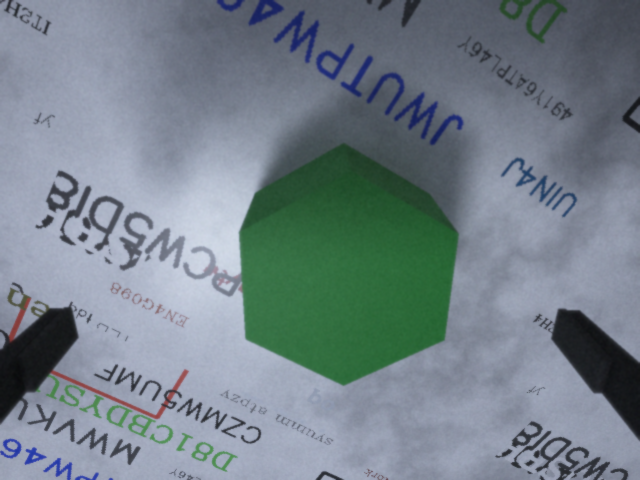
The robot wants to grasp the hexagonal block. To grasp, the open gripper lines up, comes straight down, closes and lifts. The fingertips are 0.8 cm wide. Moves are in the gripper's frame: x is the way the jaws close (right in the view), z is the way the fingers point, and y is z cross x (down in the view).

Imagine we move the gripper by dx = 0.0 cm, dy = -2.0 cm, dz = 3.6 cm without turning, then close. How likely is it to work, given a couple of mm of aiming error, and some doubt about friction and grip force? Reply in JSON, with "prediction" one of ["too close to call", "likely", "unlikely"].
{"prediction": "too close to call"}

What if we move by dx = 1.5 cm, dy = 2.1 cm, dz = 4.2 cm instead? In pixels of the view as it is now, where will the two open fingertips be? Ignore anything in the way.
(202, 306) and (526, 307)

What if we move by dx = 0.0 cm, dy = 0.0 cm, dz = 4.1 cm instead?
(142, 244) and (488, 245)

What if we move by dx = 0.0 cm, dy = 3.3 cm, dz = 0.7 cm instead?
(113, 418) and (513, 419)

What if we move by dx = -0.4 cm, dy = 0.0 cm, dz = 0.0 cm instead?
(55, 321) and (532, 323)
